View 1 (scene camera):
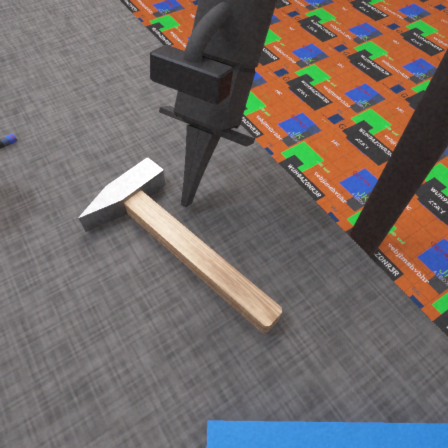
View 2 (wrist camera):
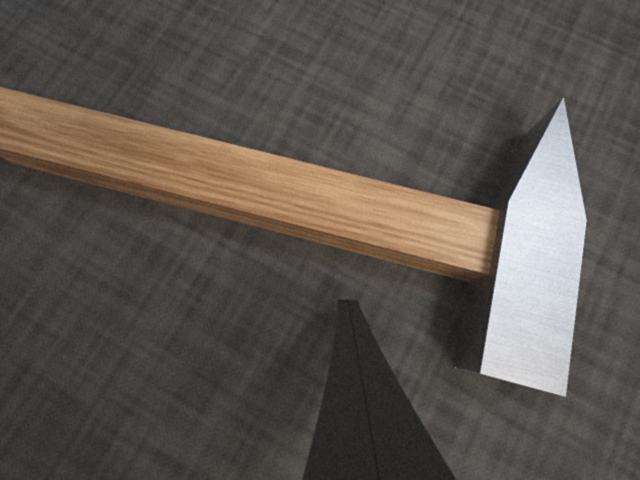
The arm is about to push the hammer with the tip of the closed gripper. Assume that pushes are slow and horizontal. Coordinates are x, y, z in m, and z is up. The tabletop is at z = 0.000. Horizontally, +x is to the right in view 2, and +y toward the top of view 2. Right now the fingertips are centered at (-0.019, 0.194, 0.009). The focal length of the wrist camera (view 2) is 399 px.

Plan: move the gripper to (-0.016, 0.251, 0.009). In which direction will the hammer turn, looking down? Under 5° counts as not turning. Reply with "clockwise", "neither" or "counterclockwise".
clockwise

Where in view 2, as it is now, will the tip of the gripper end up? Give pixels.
(351, 169)

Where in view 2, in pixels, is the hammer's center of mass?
(486, 254)

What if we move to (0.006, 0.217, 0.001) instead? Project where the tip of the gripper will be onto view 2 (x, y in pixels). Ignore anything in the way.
(406, 258)

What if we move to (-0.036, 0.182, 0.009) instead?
(299, 347)
